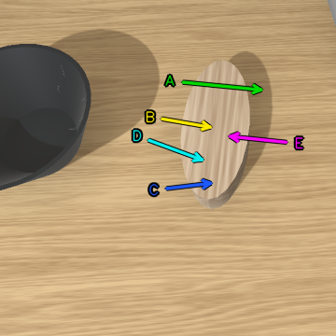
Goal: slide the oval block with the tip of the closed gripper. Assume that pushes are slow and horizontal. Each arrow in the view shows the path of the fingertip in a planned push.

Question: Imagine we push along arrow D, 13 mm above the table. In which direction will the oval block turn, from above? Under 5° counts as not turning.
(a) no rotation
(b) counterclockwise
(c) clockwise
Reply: b
